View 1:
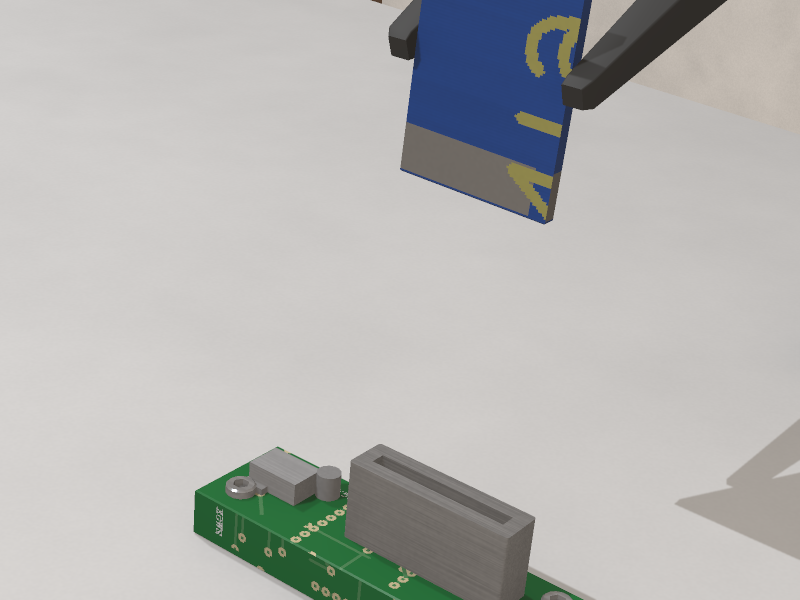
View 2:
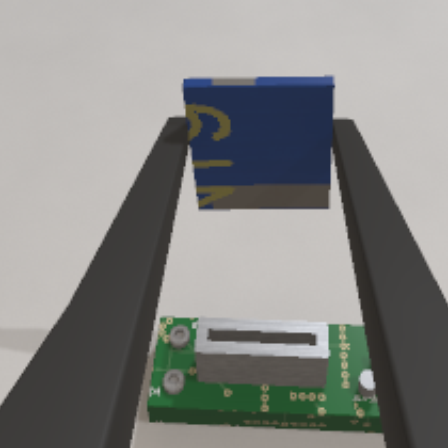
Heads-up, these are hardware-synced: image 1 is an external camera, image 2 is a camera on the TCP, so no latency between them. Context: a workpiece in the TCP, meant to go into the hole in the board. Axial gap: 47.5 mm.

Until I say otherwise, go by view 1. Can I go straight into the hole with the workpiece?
Yes. It's lined up and straight, so slide it straight in.
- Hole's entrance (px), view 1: (441, 488)
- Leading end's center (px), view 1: (474, 195)
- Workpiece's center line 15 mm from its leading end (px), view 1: (490, 91)
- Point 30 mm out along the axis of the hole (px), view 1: (461, 309)
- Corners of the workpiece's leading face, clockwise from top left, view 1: (399, 170), (408, 167), (552, 221), (544, 225)
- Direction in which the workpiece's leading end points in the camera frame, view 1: [-0.12, 0.89, 0.43]
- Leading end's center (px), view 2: (263, 204)
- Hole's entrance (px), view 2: (262, 337)
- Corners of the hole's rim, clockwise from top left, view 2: (208, 328), (316, 333), (317, 345), (207, 340)
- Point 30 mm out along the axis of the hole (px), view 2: (263, 259)
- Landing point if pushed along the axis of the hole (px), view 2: (262, 336)
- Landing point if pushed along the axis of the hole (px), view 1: (440, 489)
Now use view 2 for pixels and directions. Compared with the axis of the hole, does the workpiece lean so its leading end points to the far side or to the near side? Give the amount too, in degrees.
0 degrees
